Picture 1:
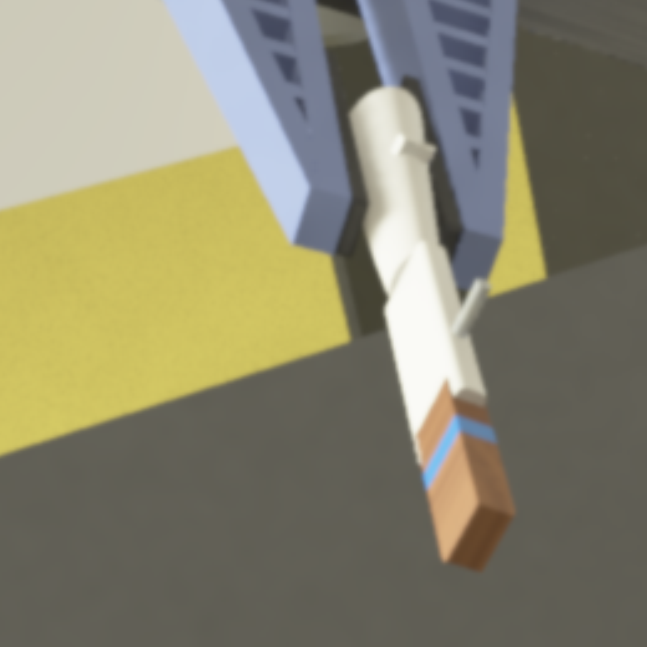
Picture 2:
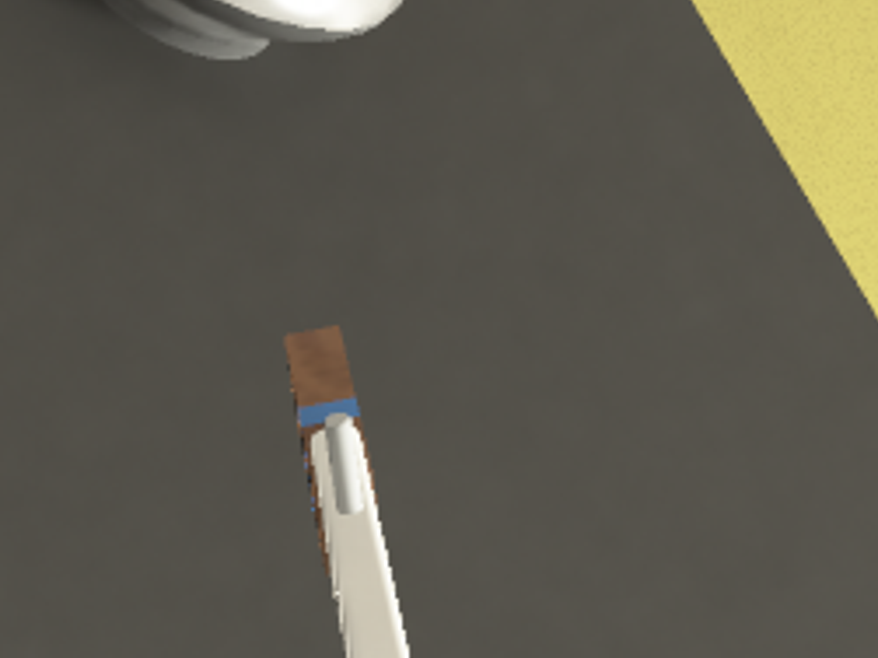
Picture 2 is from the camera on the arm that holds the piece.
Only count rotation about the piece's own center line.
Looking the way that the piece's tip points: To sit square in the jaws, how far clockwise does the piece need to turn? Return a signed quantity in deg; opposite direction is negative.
7
